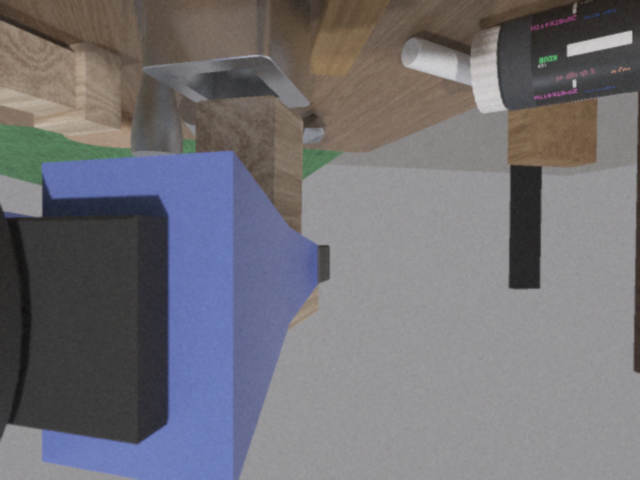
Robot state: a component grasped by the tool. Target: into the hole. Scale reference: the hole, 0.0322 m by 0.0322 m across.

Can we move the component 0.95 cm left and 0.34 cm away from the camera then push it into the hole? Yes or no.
Yes. It's already straight, so go ahead.

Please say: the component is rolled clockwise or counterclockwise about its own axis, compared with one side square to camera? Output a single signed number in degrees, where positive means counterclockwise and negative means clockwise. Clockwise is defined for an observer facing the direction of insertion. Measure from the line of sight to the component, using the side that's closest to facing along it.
25

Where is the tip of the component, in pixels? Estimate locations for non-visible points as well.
[253, 109]

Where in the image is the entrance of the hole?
[229, 87]

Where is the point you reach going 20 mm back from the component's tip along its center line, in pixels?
[252, 159]

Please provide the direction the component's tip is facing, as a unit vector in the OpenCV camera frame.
[0.02, -1.00, -0.03]

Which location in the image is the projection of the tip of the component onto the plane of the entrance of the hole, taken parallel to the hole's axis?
[253, 86]

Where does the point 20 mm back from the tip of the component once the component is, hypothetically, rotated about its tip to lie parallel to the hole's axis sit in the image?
[252, 159]

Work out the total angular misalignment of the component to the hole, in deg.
1 degree
